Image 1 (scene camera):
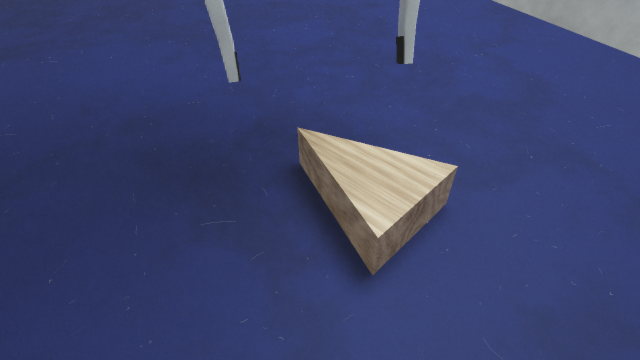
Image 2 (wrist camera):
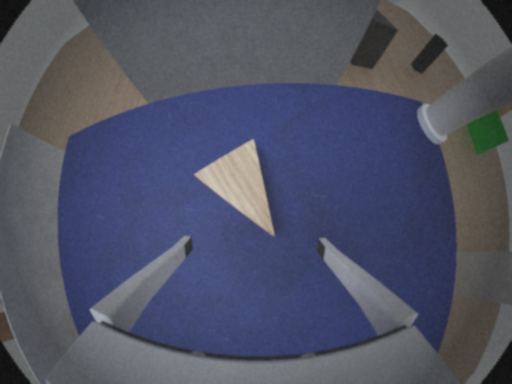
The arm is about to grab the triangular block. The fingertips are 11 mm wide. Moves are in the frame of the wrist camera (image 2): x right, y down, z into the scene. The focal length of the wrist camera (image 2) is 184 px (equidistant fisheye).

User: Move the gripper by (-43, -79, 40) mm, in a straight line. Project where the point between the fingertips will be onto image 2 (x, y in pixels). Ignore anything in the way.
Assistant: (213, 158)

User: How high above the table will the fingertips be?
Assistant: 43 mm

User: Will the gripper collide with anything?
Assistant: No

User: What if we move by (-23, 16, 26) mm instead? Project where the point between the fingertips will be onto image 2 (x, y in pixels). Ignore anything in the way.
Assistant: (231, 252)

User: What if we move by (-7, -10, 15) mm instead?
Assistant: (246, 229)
